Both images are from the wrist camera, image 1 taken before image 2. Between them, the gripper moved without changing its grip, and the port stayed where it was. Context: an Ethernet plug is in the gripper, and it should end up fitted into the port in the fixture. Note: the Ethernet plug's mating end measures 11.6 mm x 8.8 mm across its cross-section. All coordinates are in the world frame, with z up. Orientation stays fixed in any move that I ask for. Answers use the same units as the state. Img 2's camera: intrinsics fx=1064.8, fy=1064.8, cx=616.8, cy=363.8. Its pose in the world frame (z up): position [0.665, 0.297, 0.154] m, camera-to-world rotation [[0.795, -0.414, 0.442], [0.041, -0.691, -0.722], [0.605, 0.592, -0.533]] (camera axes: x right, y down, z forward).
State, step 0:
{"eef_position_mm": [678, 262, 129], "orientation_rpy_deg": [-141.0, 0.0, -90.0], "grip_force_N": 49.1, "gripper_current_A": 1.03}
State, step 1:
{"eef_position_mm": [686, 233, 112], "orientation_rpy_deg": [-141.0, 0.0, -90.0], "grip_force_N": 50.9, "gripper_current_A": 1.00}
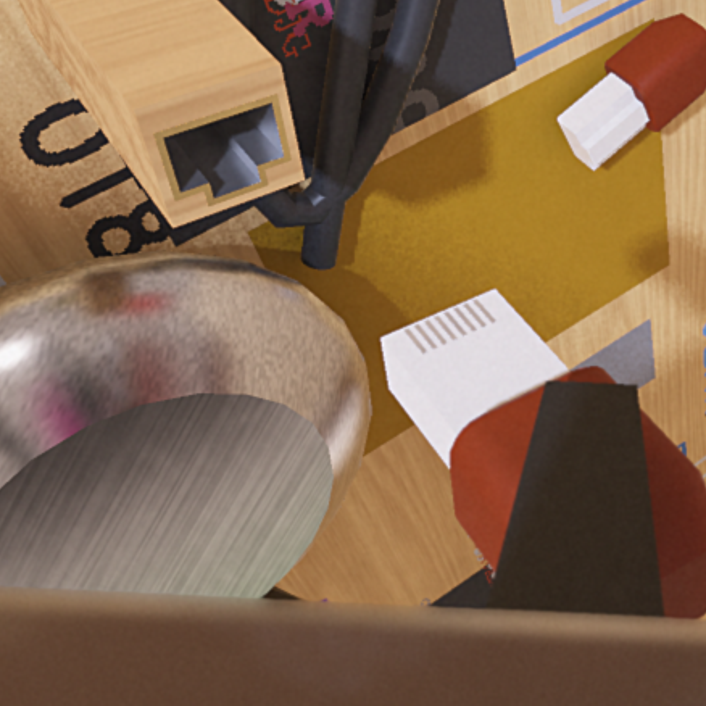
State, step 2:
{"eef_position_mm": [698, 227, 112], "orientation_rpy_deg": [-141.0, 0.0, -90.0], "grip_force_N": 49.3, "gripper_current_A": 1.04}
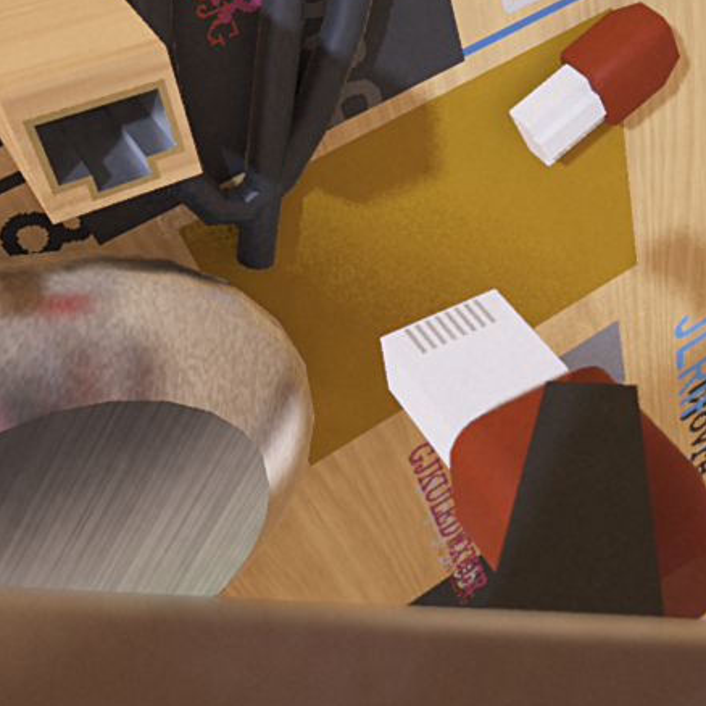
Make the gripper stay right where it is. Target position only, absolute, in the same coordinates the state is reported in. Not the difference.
[698, 227, 112]
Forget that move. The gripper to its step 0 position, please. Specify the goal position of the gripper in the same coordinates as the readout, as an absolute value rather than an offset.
[678, 262, 129]
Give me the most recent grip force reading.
49.3 N
